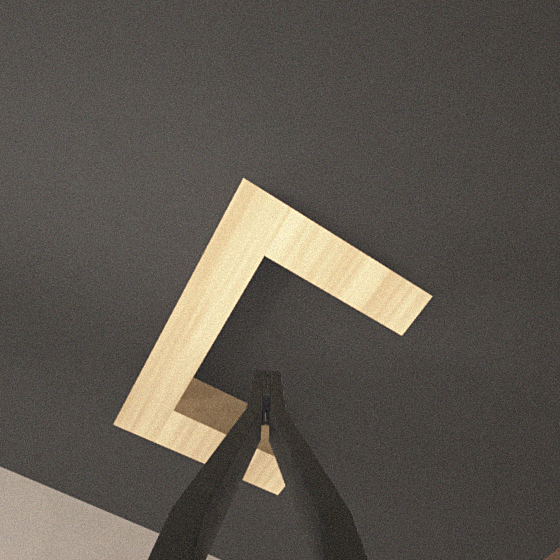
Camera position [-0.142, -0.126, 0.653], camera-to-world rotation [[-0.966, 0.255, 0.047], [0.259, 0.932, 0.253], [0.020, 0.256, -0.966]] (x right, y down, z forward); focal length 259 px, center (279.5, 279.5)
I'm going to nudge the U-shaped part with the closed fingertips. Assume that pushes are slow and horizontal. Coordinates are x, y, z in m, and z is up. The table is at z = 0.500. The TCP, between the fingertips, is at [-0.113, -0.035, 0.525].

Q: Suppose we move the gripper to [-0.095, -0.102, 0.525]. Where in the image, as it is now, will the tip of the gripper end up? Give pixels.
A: [197, 283]

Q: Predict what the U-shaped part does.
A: It slides along with almost no turn.

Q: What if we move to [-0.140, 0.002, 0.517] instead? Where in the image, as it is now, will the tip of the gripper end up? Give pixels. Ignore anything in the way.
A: [325, 414]

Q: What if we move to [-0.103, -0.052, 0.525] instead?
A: [241, 362]

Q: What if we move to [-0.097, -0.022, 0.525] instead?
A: [247, 409]

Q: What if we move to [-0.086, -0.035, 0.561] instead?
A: [206, 451]
